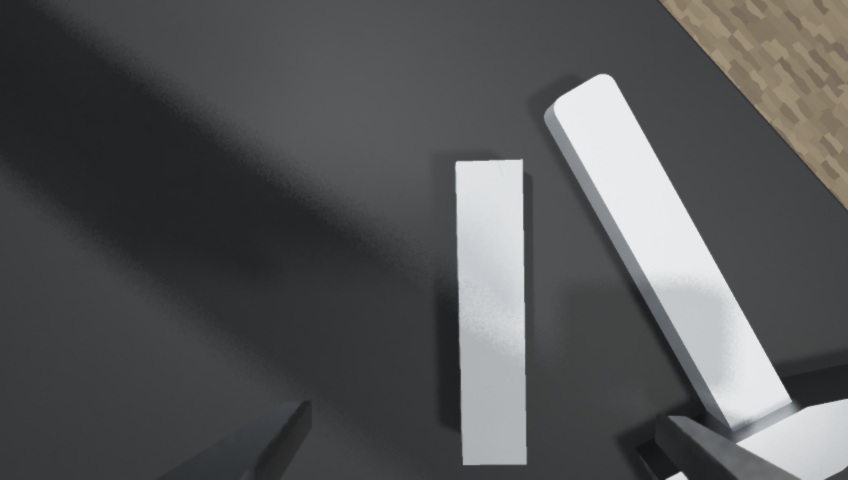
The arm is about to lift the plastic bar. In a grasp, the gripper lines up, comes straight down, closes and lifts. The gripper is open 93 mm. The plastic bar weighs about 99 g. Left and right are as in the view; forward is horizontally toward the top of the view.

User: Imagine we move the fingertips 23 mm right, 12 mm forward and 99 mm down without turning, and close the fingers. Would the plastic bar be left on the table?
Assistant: No
